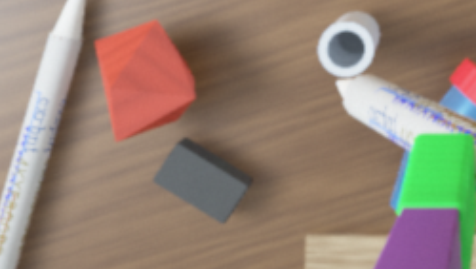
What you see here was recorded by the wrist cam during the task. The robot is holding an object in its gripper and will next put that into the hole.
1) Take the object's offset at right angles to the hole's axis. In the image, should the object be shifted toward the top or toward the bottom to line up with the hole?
Toward the top

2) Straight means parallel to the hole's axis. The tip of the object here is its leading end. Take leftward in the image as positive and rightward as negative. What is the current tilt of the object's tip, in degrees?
19°

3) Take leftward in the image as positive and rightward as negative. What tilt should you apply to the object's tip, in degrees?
-19°

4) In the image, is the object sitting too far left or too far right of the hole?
Right
